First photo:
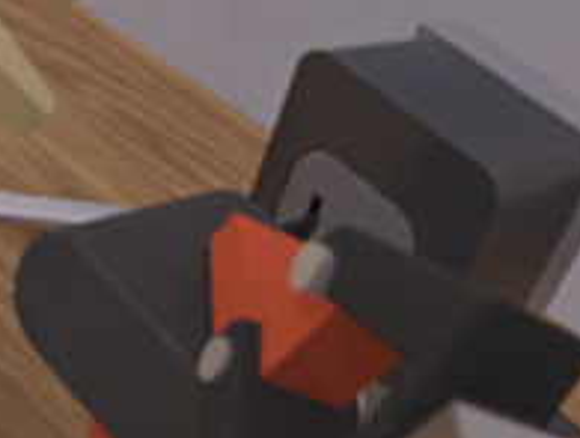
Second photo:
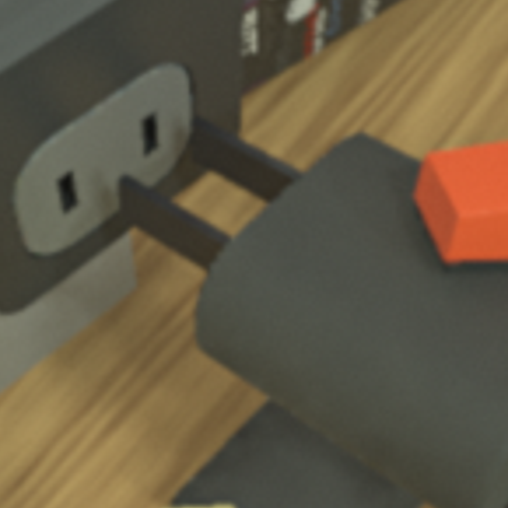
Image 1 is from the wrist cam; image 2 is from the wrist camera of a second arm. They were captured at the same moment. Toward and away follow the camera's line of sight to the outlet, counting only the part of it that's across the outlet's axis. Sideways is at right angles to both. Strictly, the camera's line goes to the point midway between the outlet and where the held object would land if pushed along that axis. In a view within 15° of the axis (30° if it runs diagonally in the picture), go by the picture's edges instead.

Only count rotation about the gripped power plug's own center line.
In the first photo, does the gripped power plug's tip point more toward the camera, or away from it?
Away

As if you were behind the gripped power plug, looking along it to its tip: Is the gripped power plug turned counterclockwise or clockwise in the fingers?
Counterclockwise

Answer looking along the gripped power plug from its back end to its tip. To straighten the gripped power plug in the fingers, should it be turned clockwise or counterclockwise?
Clockwise

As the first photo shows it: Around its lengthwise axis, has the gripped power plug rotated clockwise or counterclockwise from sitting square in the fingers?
Counterclockwise
